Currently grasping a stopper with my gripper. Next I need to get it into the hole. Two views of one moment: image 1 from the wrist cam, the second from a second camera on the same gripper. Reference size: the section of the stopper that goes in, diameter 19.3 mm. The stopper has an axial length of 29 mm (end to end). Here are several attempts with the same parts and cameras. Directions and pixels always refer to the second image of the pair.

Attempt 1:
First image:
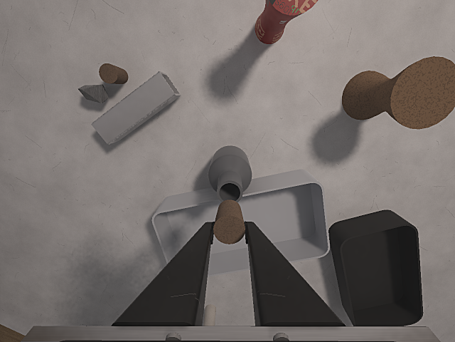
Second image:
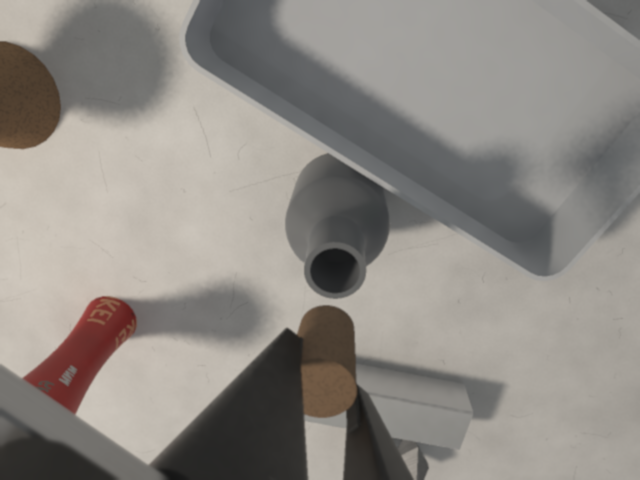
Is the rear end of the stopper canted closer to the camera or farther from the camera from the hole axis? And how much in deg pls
farther, 2°
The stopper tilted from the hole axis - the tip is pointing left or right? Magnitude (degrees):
right, 2°
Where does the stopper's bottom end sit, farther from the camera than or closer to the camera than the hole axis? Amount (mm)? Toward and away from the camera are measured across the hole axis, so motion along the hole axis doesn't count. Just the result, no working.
farther, 1.8 mm

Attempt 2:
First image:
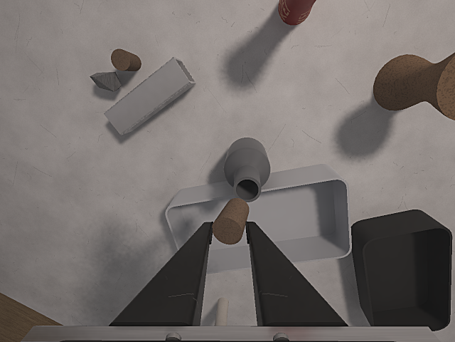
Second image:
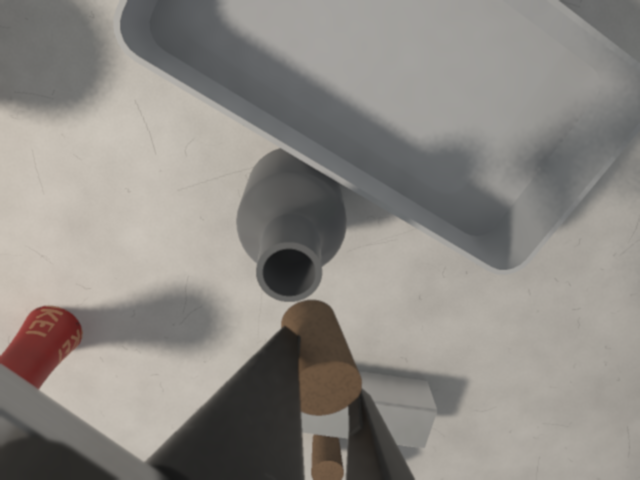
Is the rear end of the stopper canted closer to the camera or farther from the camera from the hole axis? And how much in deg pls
farther, 8°
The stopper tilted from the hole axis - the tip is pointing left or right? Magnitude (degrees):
left, 9°
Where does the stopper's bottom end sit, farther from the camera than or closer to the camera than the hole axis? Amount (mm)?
farther, 3.2 mm

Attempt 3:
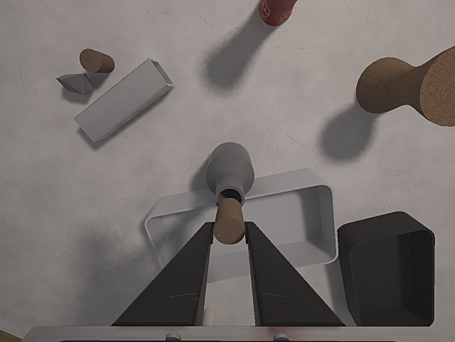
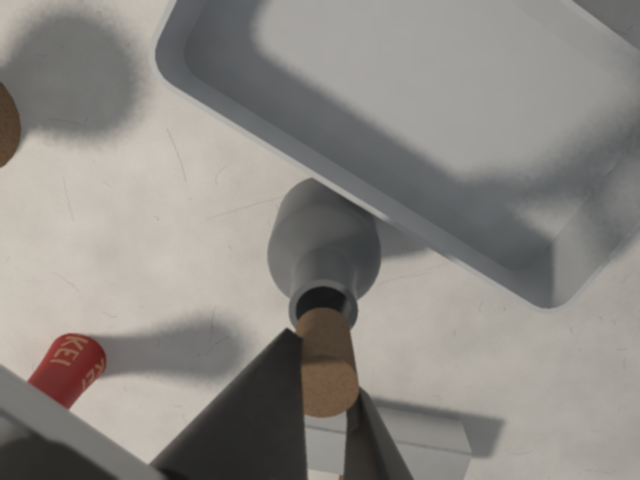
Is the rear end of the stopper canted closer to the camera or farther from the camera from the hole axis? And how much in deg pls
0°
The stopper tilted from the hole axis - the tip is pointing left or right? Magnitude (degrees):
0°
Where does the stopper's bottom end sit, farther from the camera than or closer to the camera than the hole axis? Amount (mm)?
0.0 mm
